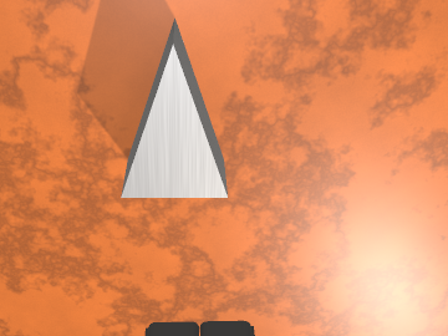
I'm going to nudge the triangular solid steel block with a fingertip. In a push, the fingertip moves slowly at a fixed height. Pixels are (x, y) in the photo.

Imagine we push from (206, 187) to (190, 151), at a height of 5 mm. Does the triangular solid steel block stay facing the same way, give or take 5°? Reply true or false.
true

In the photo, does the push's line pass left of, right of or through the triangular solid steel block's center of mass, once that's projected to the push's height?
Through it

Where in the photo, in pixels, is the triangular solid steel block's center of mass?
(174, 133)

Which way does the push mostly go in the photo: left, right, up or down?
up
